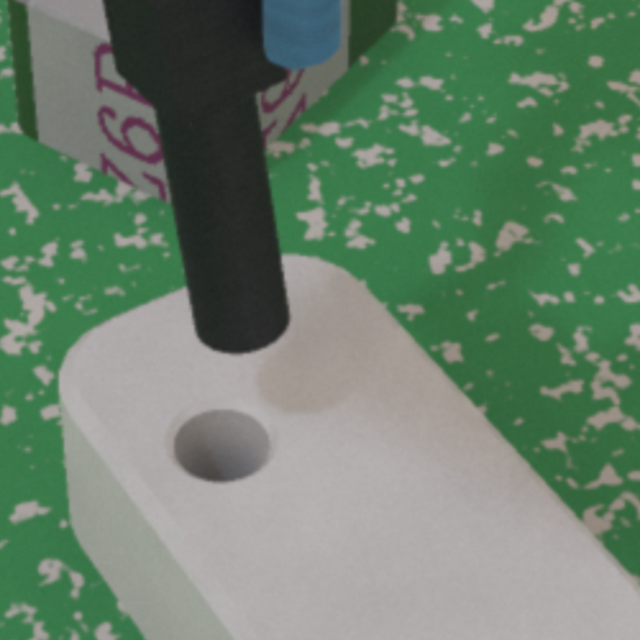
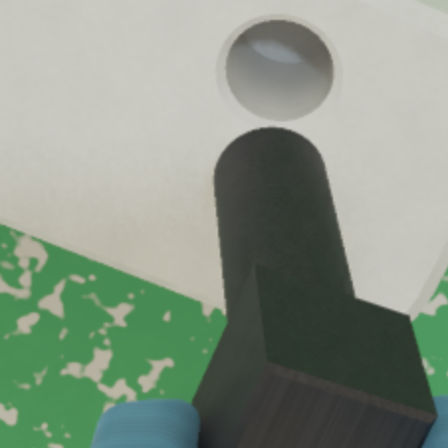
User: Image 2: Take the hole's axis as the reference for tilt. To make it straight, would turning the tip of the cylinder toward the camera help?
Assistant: Yes

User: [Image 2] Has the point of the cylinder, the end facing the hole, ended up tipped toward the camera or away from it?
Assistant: Away from it

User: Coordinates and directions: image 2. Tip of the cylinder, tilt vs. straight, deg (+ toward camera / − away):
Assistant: -1.8°

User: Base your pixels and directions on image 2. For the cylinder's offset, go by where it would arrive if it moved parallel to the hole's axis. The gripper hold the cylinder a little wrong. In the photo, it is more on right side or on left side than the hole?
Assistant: Right side

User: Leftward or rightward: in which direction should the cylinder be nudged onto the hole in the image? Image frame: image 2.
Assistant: Leftward

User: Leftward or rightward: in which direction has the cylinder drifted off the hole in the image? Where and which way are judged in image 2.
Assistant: Rightward

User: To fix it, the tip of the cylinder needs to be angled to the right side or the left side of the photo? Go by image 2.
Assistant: It needs to be angled to the right side.

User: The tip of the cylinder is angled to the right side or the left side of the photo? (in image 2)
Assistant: It is angled to the left side.

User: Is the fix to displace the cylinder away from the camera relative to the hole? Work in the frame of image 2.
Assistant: No

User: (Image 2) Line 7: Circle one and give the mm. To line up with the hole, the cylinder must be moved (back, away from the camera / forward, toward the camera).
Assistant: Forward, toward the camera, 4.3 mm
